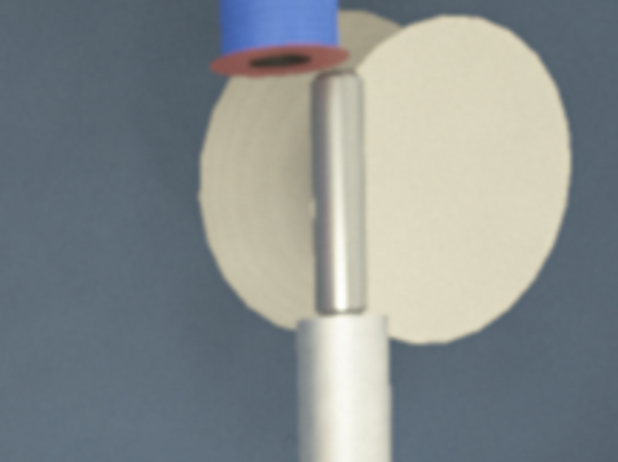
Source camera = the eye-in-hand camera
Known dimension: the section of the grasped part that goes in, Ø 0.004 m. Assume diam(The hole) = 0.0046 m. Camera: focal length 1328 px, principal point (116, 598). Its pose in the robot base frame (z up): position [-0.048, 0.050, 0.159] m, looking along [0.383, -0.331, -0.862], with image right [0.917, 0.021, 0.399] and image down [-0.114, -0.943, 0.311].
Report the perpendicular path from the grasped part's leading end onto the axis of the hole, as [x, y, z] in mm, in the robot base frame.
[-6.1, 0.4, 2.1]
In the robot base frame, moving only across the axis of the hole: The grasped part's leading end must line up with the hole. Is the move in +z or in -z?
+z
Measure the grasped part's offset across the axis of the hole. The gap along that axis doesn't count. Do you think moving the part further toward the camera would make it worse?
No
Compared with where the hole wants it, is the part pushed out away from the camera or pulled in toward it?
Pushed out
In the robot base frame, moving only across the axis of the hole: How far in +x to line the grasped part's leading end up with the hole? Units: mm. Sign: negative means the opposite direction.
-6
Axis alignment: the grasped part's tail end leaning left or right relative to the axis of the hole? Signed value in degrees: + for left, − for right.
0
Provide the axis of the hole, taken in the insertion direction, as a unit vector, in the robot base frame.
[0.00, 0.98, -0.18]
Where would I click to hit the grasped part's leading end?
(336, 73)
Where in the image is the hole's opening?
(279, 61)
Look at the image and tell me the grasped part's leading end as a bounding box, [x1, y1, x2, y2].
[317, 68, 355, 77]
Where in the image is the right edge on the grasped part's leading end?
(355, 71)
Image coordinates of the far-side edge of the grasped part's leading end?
(336, 77)
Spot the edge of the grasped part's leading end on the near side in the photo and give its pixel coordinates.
(336, 69)
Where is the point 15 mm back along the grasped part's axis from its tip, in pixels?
(340, 278)
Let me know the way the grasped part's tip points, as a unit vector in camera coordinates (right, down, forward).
[-0.05, -0.98, -0.17]
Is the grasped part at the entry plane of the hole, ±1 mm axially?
Yes
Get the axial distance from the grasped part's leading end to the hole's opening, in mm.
0
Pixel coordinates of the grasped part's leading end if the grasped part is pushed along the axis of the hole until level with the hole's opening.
(336, 71)
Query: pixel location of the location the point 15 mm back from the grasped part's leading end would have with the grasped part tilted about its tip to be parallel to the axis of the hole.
(340, 278)
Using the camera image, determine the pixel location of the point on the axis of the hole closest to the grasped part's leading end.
(279, 63)
